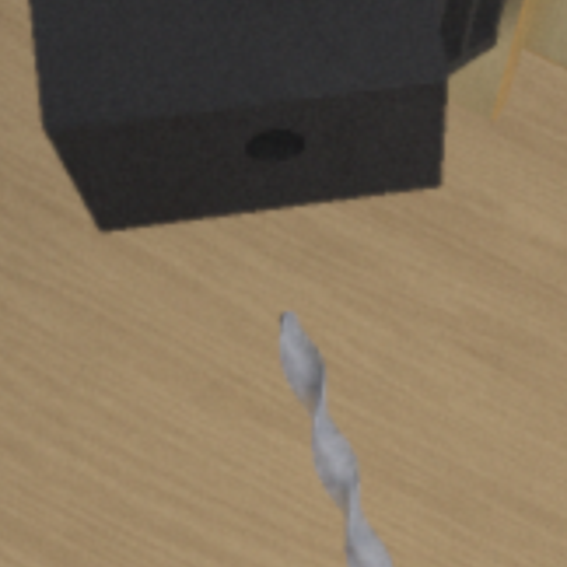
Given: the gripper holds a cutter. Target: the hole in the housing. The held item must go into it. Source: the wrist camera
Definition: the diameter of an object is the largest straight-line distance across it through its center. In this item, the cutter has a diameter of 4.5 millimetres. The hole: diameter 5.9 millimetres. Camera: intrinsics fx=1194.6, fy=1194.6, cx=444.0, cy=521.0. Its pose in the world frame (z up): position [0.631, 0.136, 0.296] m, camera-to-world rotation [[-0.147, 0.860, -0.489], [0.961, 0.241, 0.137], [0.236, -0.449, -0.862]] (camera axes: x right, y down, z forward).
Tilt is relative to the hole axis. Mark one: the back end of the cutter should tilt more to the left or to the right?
left

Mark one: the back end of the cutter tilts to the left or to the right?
right

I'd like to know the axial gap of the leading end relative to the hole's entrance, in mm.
10.5 mm

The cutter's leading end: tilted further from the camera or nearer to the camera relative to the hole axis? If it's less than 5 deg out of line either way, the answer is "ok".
ok

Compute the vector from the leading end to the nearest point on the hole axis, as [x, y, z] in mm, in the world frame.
[4.4, -0.9, 16.8]

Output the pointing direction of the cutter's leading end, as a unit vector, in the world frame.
[-0.84, -0.51, 0.18]

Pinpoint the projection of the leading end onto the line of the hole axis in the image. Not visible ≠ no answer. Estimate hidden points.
[290, 246]

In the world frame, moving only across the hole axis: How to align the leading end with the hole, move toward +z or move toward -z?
+z

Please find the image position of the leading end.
[288, 319]

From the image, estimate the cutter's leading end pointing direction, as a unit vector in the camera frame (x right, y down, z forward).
[-0.32, -0.93, 0.19]

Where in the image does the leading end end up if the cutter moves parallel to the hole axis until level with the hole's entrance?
[275, 230]

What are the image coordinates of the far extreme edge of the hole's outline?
[278, 162]

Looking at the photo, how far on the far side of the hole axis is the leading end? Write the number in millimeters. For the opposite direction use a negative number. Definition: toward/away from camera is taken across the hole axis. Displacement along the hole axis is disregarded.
17.3

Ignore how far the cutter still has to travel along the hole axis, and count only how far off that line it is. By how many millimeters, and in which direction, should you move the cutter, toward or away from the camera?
17.3 mm toward the camera

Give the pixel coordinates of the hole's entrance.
[276, 146]
